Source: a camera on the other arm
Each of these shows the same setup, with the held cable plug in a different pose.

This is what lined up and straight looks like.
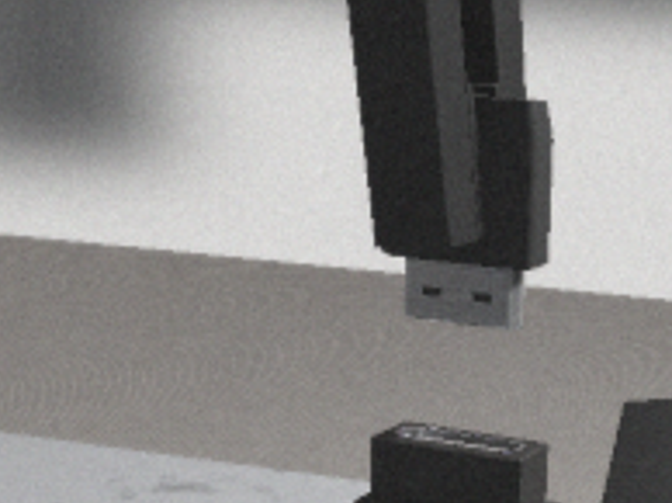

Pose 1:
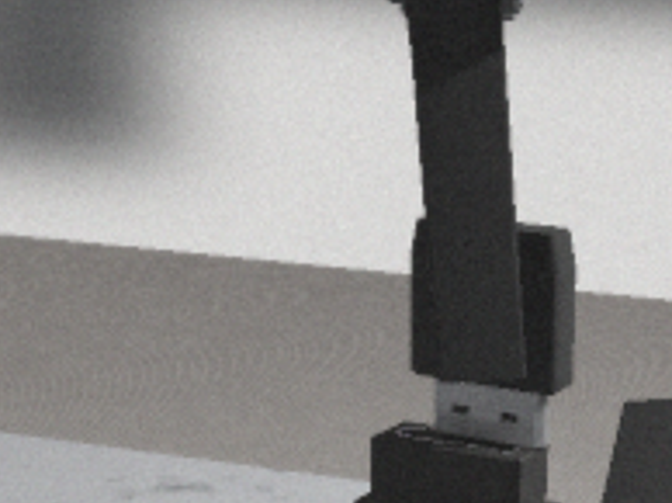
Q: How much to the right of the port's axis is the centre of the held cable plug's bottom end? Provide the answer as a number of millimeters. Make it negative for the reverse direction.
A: 5

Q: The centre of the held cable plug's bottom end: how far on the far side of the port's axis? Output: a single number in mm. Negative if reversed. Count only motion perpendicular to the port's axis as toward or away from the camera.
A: 1

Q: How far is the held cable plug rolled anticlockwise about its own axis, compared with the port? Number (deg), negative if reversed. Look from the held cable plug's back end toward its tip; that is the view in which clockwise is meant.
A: -2
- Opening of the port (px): [460, 439]

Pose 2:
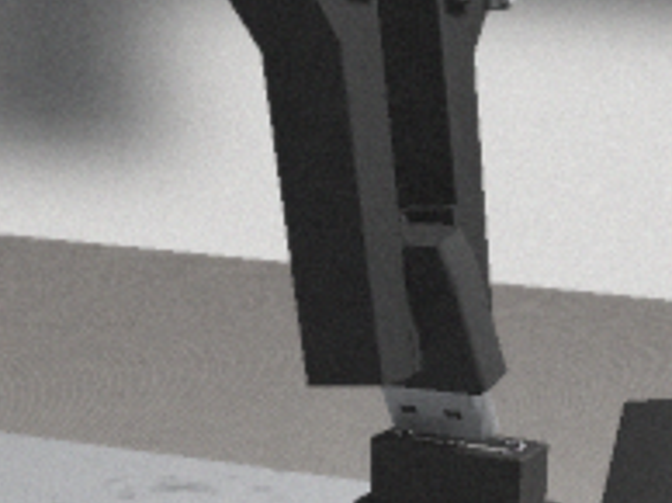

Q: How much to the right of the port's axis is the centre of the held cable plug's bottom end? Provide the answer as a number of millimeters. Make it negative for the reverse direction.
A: -2

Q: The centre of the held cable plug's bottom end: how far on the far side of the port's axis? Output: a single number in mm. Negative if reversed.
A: 1

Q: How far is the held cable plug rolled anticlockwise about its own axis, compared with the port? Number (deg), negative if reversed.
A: -9
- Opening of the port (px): [460, 439]

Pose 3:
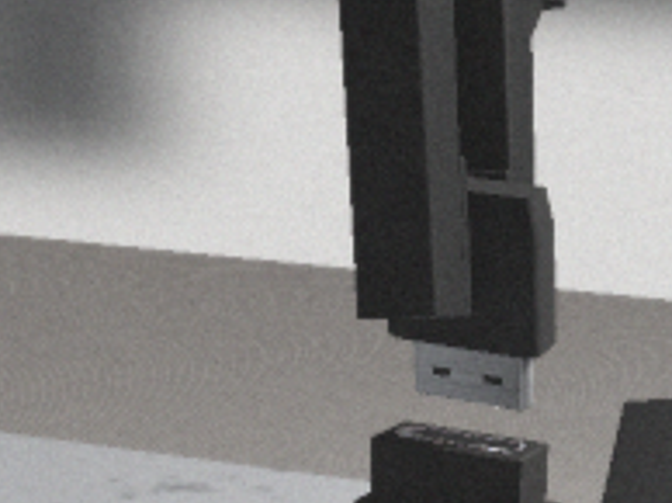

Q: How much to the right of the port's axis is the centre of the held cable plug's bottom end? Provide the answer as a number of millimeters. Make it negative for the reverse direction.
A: 2

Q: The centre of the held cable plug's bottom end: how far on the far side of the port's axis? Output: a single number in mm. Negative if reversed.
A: -1

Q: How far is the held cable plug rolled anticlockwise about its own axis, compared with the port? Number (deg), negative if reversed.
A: 0
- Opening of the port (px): [460, 439]

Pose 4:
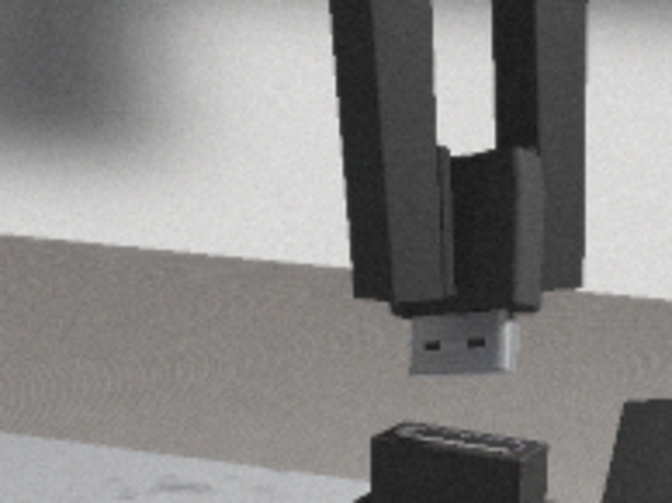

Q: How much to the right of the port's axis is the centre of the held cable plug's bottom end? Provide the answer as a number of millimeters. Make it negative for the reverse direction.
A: 0

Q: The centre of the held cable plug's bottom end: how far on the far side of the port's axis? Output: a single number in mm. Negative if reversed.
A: 0

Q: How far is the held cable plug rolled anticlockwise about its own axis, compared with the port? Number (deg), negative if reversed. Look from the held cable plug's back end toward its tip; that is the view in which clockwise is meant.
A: -12
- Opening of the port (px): [460, 439]

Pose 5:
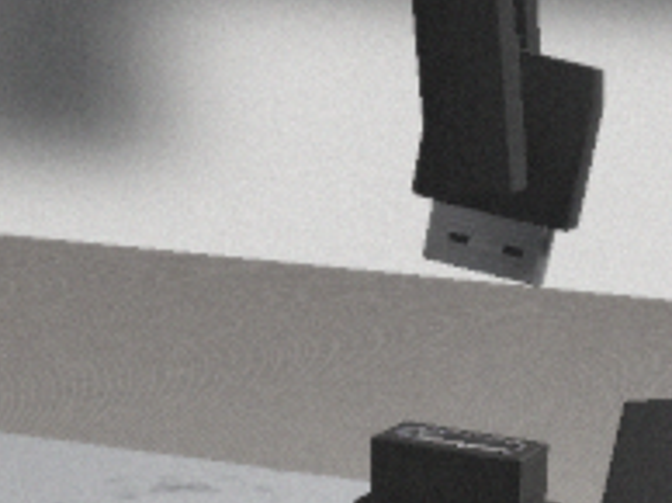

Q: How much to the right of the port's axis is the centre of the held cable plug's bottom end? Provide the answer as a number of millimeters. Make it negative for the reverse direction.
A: 3

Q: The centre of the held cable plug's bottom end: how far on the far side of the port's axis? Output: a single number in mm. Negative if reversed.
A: 4

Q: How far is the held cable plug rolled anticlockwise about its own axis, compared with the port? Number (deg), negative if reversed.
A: 14
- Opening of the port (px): [460, 439]

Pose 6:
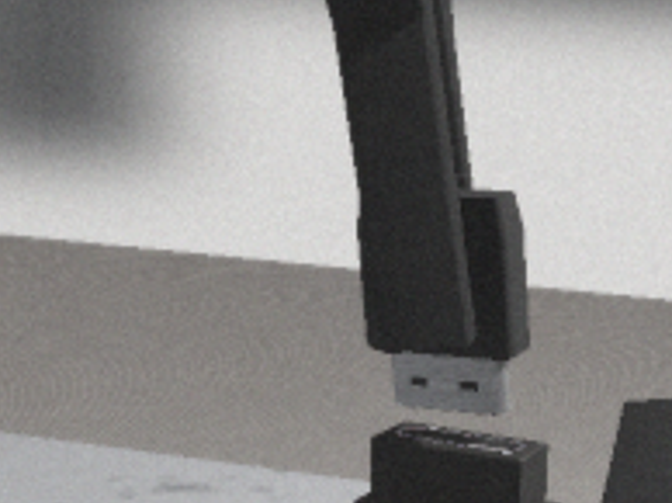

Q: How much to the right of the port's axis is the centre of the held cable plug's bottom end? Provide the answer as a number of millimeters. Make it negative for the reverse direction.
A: -1

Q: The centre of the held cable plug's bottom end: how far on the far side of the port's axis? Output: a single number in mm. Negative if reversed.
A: 2

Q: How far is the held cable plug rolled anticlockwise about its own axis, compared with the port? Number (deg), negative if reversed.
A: -1
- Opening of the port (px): [460, 439]

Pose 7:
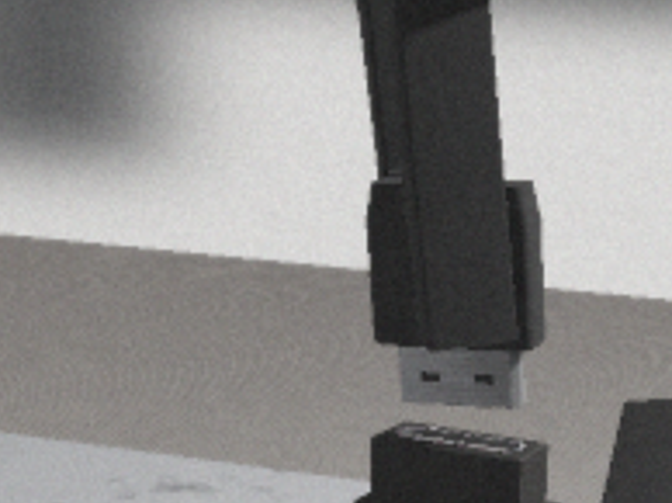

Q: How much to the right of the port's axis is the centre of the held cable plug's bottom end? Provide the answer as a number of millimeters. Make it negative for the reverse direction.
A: 0

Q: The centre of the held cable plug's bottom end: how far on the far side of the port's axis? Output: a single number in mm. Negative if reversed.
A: -2

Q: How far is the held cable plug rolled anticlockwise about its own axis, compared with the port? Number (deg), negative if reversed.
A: 8
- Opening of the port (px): [460, 439]
